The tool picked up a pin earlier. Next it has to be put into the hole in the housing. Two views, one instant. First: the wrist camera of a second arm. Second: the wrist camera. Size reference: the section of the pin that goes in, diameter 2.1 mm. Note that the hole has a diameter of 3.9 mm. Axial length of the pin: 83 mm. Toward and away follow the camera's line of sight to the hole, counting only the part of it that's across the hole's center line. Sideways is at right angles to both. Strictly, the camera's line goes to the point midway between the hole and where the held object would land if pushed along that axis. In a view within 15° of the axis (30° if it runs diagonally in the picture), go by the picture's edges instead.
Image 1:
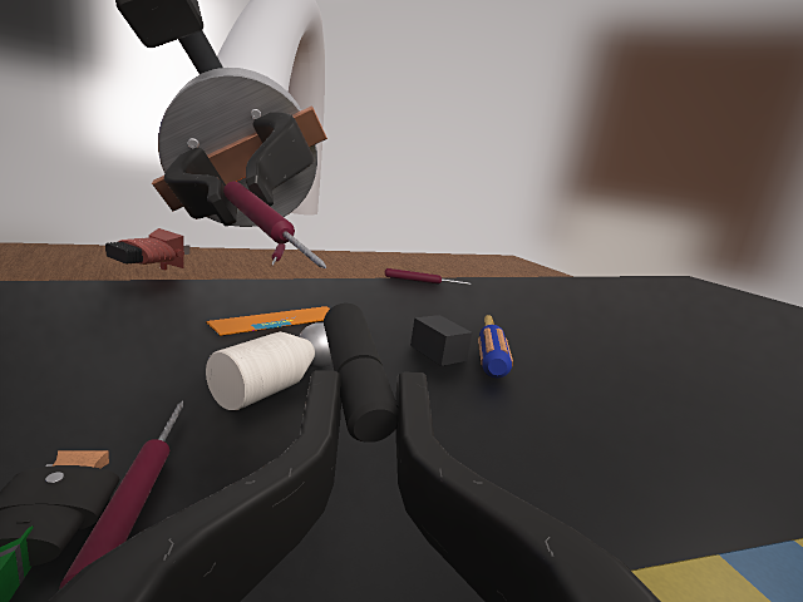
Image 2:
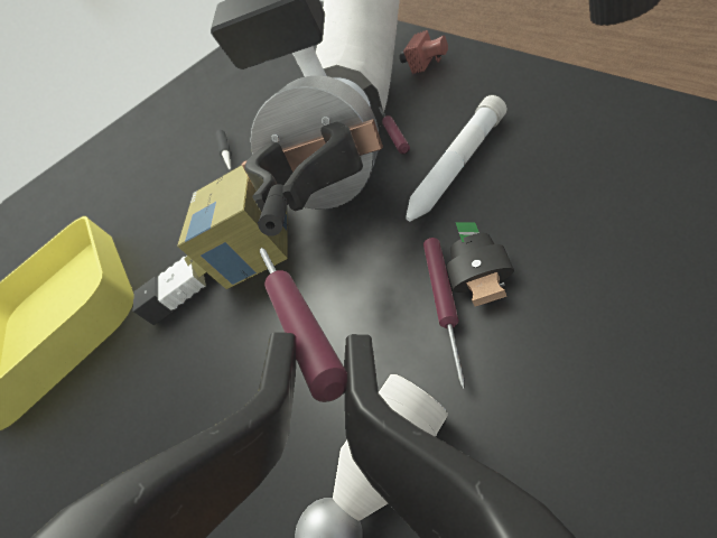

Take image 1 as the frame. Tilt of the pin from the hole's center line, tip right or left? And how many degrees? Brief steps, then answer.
Tip at [326, 268]
50 mm back along its center line: [262, 214]
If it were straight, that would be at [309, 211]
The difference has a component of 45.9 px left
At about 2.69 px/mm, that's 45.9 / 2.69 = 17.1 mm
Its rear end leans asin(17.1 / 50) = 20° that way, so its tip points right
=> 20° right

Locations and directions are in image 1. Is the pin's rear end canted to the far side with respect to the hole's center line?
No

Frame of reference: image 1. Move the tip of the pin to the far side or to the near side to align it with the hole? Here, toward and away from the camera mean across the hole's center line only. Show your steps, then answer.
Image 1: tip at [326, 268], hole at [344, 320]
Image 2: tip at [261, 248], hole at [270, 225]
Let g be the gap along the axis, d the offset away from image 1's camera, and s the offset to the right in image 1
s ≈ -0.7 mm
In image 1 it looks 16.3 mm out along the axis: 0.56 g - 0.83 d = 16.3
In image 2 it looks 9.2 mm out along the axis: 0.46 g + 0.78 d + 0.41 s = 9.2
Solving: g = 25.2 mm, d = -2.7 mm
=> Far side

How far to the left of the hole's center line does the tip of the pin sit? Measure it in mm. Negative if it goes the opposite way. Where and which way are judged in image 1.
0.7
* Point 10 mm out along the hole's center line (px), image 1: [338, 300]
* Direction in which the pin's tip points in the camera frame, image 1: [0.59, 0.44, -0.68]
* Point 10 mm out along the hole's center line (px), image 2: [266, 236]
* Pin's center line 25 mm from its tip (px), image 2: [274, 275]
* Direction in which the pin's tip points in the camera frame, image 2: [-0.38, -0.38, 0.85]
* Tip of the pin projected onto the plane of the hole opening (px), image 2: [270, 219]
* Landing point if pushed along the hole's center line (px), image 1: [339, 312]
